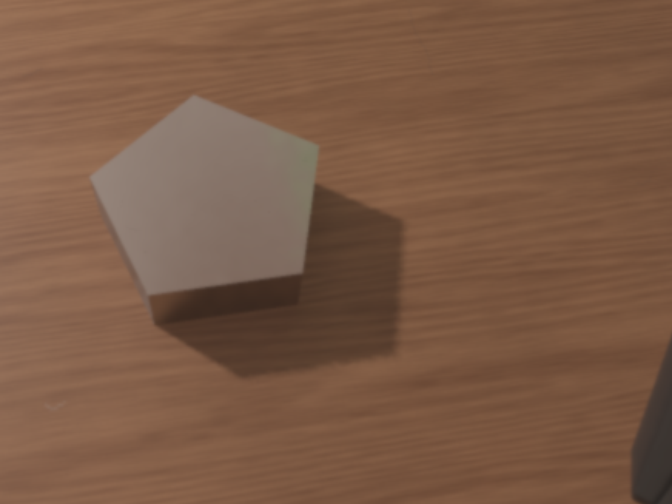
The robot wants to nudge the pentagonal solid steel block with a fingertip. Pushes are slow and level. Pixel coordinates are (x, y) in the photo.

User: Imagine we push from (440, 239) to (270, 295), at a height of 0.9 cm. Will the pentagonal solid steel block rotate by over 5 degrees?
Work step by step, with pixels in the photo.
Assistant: In the photo, it goes mostly left.
The center of mass is at (211, 211).
The push's line passes below the center of mass.
Pushing left, below the center of mass, turns it clockwise.
Answer: Yes.
